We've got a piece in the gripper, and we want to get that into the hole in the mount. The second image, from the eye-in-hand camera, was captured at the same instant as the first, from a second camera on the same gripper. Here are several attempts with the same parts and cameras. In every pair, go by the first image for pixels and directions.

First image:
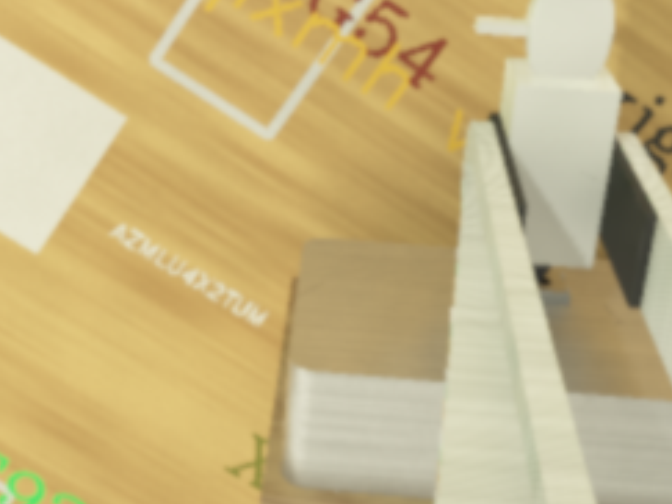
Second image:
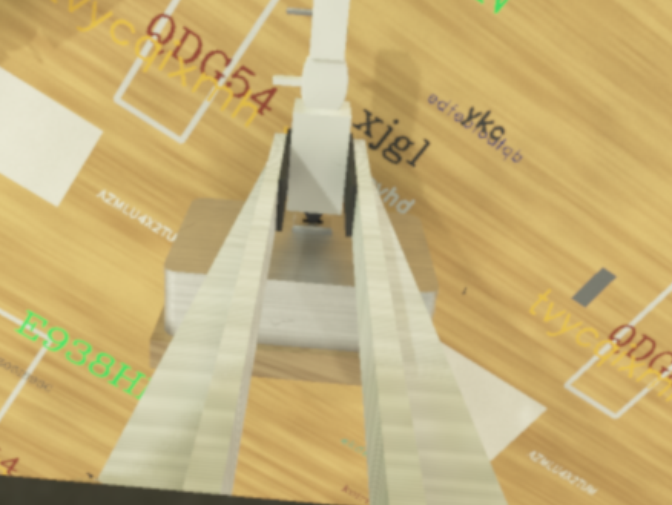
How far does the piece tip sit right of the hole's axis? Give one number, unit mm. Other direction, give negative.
0.0

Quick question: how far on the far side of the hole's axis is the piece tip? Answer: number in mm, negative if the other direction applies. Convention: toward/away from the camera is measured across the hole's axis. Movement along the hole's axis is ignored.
0.0
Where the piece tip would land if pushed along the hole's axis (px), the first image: [531, 279]
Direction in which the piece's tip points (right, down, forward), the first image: [-0.07, 0.93, 0.37]

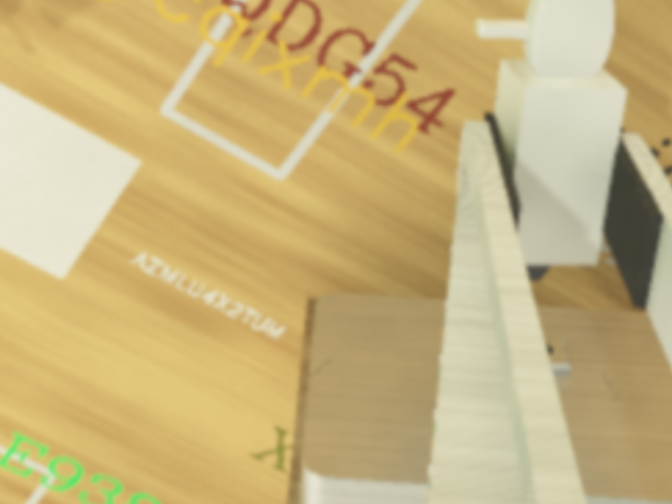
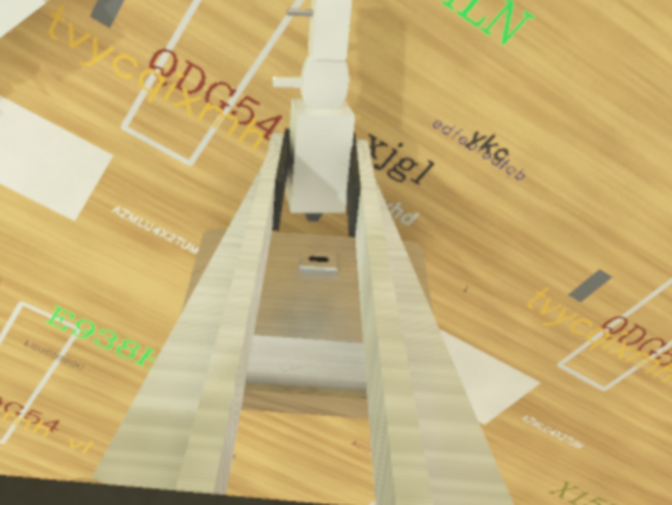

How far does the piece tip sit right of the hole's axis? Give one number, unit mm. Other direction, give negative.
-1.9

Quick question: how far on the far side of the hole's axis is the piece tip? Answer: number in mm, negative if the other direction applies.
-1.2
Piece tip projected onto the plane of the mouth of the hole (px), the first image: [519, 351]
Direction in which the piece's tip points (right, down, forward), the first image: [-0.07, 0.93, 0.37]

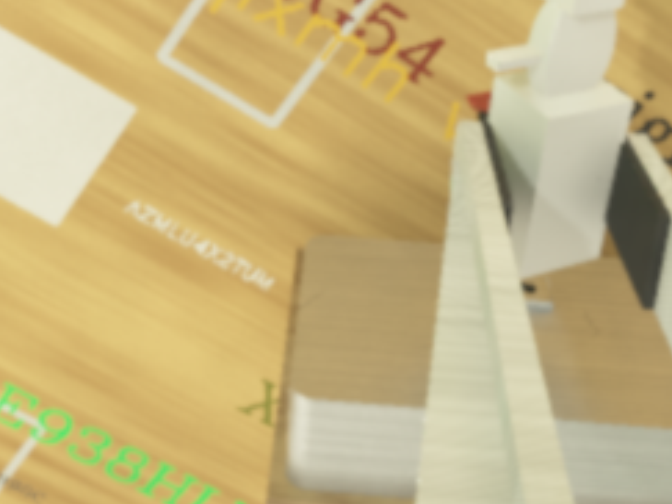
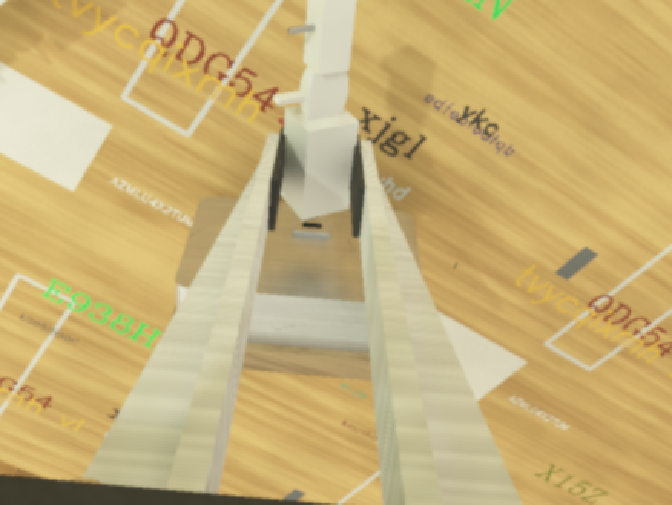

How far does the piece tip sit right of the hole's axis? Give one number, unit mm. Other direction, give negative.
1.1

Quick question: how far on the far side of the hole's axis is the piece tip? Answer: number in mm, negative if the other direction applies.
-6.0
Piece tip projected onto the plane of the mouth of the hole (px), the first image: [521, 314]
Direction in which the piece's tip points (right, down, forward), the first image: [-0.06, 0.85, 0.52]

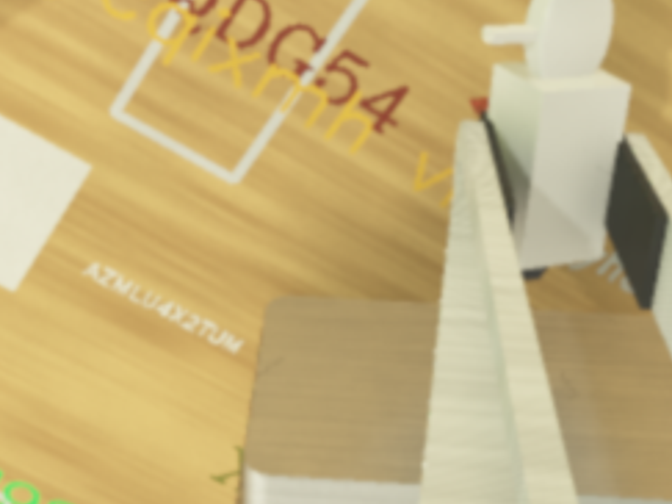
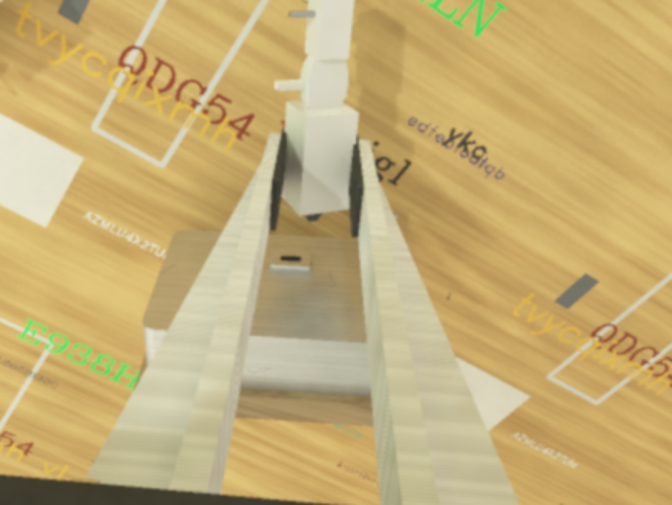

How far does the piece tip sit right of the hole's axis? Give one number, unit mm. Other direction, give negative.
4.2

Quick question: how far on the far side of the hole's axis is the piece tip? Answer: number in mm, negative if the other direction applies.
3.9
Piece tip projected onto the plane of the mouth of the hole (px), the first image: [523, 334]
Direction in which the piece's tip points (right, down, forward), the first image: [-0.07, 0.93, 0.37]
